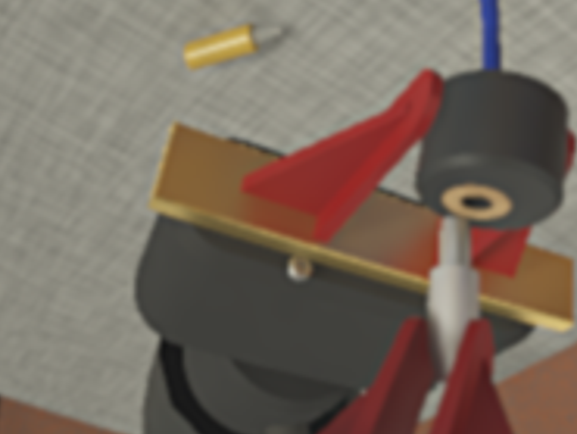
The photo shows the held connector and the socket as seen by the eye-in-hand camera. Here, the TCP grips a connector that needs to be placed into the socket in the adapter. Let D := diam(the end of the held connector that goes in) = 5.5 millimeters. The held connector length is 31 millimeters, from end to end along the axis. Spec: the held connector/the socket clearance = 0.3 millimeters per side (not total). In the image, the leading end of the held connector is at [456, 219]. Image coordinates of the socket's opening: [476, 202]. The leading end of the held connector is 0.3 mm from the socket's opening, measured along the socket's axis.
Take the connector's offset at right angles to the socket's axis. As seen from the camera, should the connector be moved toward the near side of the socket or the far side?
near
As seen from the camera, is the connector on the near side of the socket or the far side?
far
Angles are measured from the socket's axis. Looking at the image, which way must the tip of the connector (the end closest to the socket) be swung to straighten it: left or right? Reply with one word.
right
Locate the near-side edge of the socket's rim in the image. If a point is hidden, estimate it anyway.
[477, 194]
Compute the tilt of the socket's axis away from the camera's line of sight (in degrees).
63
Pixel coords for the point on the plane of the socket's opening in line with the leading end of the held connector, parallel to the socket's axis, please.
[456, 217]
